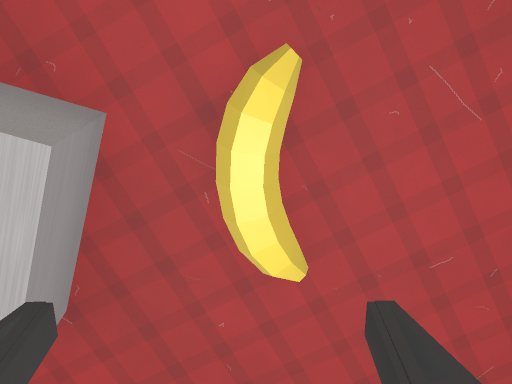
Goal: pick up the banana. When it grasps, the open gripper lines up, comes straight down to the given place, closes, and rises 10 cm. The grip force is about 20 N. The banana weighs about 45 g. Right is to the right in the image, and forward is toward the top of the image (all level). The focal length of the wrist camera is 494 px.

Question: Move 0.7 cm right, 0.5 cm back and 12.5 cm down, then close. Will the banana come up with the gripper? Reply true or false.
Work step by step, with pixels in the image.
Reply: Open fingertips: [174, 175] and [322, 174]
Their height above the table: 0.7 cm
Way in: clear.
The fingers overlap it by 1.8 cm from their tips.
Width at the pads: 2.8 cm
Once gripped, the pads press on it about 5° from head-on.
Weight: about 45 g
Center of mass: [259, 178], 0.5 cm horizontally from the middle of where it's gripped
The pads can hold that.
Answer: true

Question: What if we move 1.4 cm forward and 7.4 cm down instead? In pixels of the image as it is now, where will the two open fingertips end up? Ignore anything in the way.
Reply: [130, 167] and [324, 166]

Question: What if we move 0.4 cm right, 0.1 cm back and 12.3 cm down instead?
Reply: [166, 169] and [316, 169]

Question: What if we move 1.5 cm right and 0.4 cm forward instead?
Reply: [121, 303] and [432, 302]
